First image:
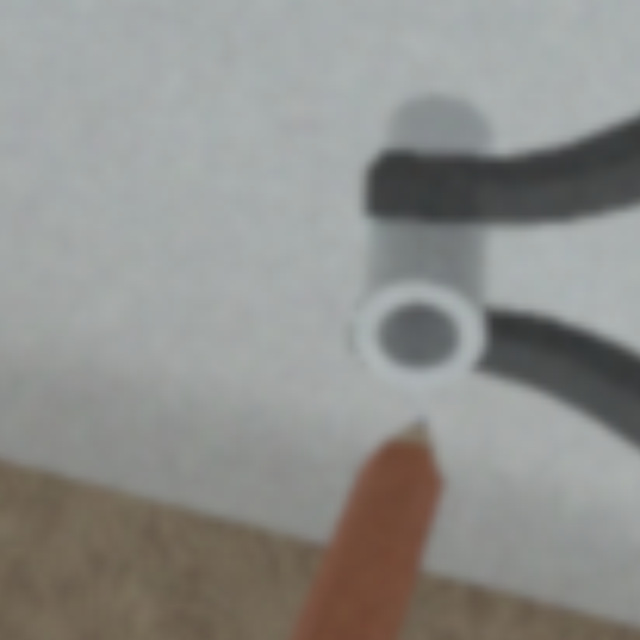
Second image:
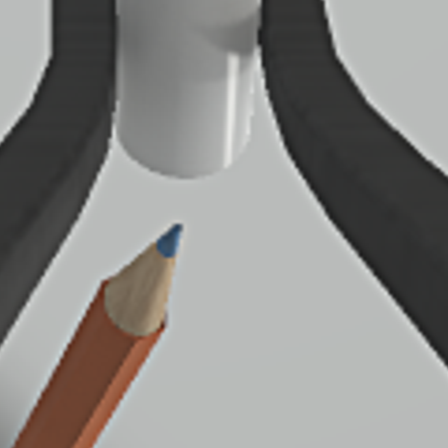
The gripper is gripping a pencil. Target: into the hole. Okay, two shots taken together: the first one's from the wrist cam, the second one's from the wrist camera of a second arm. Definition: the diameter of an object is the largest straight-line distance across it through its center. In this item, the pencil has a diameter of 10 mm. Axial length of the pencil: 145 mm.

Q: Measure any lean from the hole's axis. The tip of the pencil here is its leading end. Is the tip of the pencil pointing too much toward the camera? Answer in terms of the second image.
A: Yes

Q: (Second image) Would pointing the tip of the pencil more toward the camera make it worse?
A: Yes

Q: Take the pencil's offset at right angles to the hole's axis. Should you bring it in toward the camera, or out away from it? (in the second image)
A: Out away from it

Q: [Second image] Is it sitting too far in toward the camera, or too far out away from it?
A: Too far in toward the camera

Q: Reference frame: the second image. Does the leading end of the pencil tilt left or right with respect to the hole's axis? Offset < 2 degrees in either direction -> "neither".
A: Right

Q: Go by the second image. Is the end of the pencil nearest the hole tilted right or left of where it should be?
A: right
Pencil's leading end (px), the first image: x=422, y=419
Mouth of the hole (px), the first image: x=417, y=336
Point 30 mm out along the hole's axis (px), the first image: x=403, y=483
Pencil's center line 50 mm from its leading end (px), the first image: x=361, y=589
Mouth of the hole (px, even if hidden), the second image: x=181, y=121
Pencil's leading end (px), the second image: x=178, y=226
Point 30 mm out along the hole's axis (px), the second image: x=173, y=281
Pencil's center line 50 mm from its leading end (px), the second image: x=68, y=418
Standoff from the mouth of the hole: 17.2 mm
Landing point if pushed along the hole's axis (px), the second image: x=183, y=131
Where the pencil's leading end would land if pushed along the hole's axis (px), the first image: x=430, y=338
